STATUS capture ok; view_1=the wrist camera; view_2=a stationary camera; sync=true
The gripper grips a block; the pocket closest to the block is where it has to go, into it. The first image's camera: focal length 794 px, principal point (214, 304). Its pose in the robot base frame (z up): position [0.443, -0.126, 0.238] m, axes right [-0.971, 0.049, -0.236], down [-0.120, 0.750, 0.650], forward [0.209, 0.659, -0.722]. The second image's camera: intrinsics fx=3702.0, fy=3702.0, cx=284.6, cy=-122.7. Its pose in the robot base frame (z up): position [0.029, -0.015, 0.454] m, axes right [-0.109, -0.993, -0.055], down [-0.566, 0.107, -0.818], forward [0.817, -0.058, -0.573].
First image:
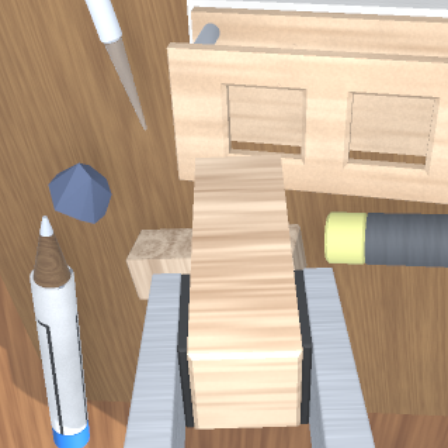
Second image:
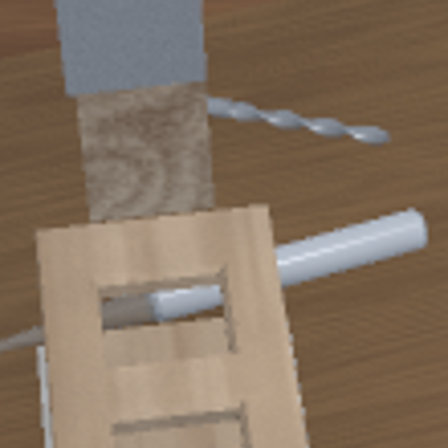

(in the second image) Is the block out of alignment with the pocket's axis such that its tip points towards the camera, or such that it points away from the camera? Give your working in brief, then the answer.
If it were straight, the block would be seen about 51° from end-on
It's seen about 37° from end-on
Its back end leans 51 - 37 = 14° towards the camera, so its tip points away from the camera
=> Away
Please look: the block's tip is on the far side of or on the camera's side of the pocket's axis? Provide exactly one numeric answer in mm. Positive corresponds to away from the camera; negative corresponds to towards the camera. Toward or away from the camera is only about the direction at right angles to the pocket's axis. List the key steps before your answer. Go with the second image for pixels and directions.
The second image: tip at (147, 168), pocket at (162, 315)
The first image: tip at (239, 190), pocket at (263, 125)
Let g be the gap along the axis, d the offset away from the second image's camera, and s the offset to the right in the second image
s ≈ -0.2 mm
In the second image it looks 23.0 mm out along the axis: 0.75 g + 0.66 d = 23.0
In the first image it looks 0.2 mm across the axis (right is positive): -0.95 d - 0.32 s = 0.2
Solving: g = 30.8 mm, d = -0.1 mm
=> -0.1
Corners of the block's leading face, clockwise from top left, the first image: (199, 159), (276, 155), (276, 219), (203, 222)
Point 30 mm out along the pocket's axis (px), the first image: (239, 187)
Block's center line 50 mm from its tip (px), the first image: (244, 338)
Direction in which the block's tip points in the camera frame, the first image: [0.00, -0.66, 0.75]
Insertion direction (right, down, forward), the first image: [0.24, -0.65, 0.72]
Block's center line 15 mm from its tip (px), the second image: (141, 109)
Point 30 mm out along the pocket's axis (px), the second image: (148, 171)
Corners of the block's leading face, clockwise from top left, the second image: (86, 130), (197, 118), (209, 207), (95, 220)
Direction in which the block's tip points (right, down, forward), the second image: [0.03, 0.66, 0.75]
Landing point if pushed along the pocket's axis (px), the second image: (161, 315)
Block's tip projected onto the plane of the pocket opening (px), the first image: (264, 126)
